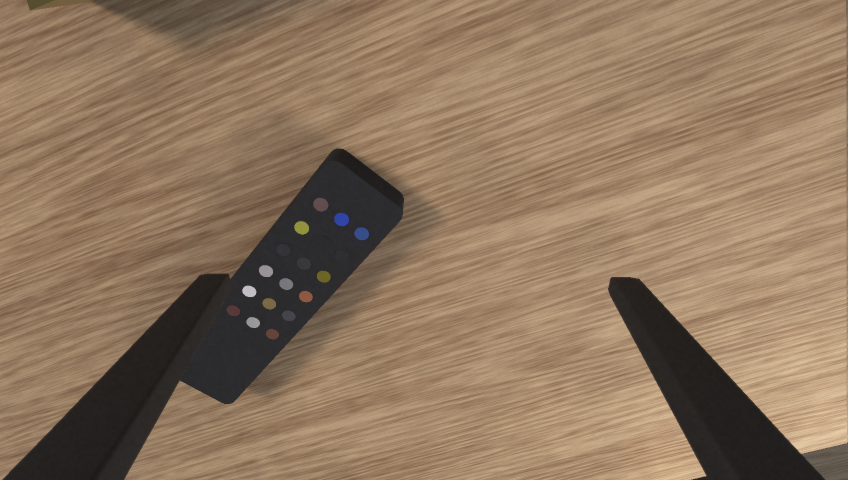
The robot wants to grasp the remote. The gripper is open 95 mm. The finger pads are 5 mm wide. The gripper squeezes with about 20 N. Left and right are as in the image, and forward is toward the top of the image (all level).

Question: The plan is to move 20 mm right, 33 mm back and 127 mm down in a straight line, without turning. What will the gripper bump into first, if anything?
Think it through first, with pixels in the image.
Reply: Path of the gripper's tip: (420, 282) to (461, 197)
Height above the table: 131 mm to 4 mm
After 119 mm, a finger hits the remote at (358, 197).
Answer: The remote
